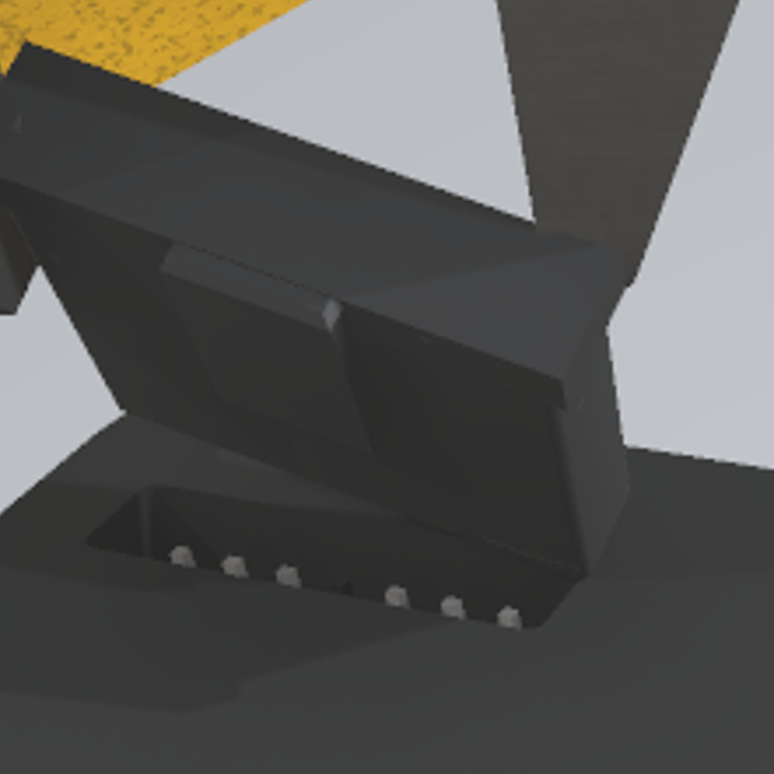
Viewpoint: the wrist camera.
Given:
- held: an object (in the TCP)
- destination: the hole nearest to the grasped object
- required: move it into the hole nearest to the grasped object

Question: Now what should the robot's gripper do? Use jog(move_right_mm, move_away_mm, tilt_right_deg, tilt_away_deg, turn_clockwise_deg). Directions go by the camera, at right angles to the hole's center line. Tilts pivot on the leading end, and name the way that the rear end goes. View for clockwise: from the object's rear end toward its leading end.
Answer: jog(-3.0, -2.0, 5, 28, -1)

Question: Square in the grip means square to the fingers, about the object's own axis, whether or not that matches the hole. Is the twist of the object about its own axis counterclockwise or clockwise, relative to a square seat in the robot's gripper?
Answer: Clockwise
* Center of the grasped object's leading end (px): (374,449)
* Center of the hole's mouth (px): (332,553)
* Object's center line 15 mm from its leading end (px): (296,231)
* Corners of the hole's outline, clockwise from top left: (78,545), (148,482), (594,561), (537,632)
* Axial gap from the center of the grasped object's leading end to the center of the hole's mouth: 3.7 mm
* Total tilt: 28.5°
